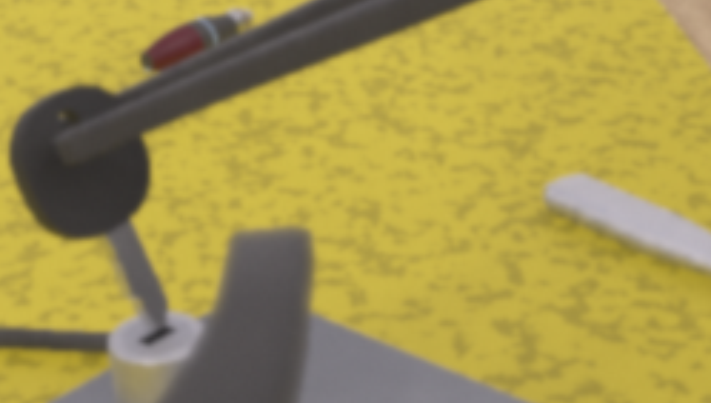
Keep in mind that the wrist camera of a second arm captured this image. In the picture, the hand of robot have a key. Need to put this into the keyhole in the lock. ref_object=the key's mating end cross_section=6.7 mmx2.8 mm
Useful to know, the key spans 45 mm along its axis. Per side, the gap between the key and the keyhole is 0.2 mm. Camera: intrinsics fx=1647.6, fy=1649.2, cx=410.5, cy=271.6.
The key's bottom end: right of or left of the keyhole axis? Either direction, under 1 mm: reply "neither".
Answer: neither
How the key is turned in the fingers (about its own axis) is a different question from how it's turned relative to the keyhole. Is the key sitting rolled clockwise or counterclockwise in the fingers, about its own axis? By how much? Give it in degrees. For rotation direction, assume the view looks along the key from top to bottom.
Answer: Can't tell exactly from this view: probably between 17 degrees counterclockwise and 51 degrees counterclockwise. A closer look or another angle would help.
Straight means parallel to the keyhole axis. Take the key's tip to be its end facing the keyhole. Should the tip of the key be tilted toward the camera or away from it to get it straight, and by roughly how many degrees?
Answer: Away from the camera, 13°
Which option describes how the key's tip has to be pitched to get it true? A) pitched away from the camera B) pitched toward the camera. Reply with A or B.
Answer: A
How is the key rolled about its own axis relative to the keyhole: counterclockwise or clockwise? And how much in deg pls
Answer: Hard to tell from this view: probably between 3 degrees clockwise and 31 degrees counterclockwise. A closer look or another angle would help.
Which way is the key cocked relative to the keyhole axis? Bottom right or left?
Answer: Right
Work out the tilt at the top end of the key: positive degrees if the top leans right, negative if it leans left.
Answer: -17°
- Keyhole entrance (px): (157, 335)
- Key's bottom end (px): (157, 325)
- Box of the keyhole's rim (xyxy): [136, 324, 177, 346]
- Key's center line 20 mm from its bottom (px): (111, 225)
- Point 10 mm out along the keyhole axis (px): (151, 286)
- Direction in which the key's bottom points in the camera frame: [0.36, 0.88, 0.31]
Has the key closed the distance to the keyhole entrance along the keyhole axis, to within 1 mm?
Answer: Yes
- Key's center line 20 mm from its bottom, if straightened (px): (146, 225)
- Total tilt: 22 degrees
